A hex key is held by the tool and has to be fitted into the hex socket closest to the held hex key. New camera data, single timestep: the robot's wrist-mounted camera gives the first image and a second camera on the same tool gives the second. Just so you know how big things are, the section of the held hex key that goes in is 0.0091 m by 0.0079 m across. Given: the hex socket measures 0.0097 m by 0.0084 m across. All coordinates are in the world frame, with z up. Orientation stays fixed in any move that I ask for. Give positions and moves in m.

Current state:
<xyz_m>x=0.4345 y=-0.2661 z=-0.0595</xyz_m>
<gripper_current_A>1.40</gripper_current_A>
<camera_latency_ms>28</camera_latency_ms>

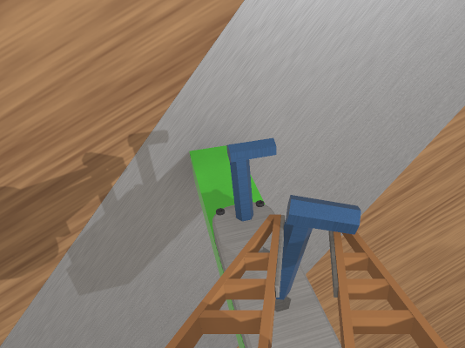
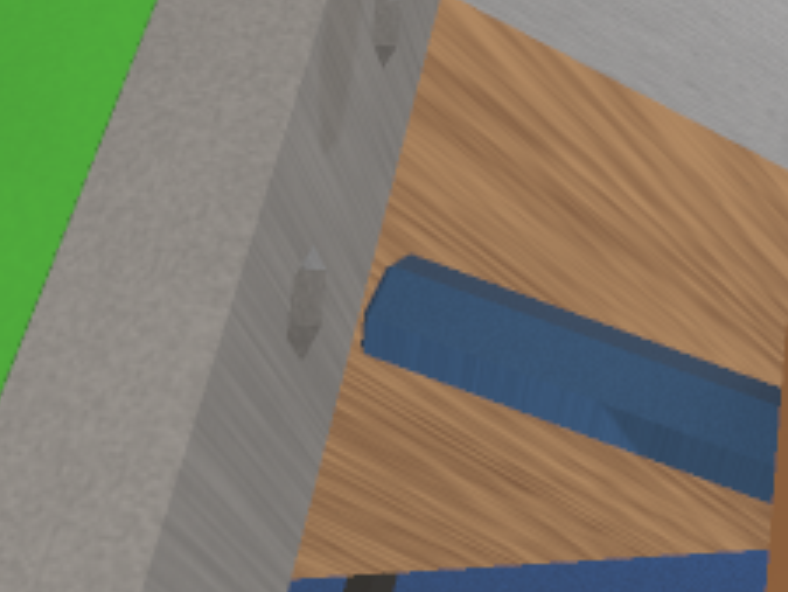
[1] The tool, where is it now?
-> x=0.4345 y=-0.2661 z=-0.0595
